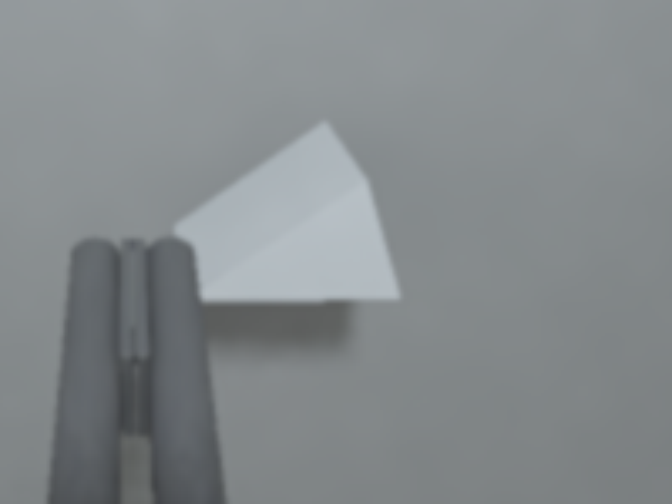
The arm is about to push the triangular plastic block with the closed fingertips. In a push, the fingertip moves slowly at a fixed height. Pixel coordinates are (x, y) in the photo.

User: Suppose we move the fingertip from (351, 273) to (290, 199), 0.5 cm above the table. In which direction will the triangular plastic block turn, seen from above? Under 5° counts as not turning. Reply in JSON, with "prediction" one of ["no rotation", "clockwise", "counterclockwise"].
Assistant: {"prediction": "counterclockwise"}
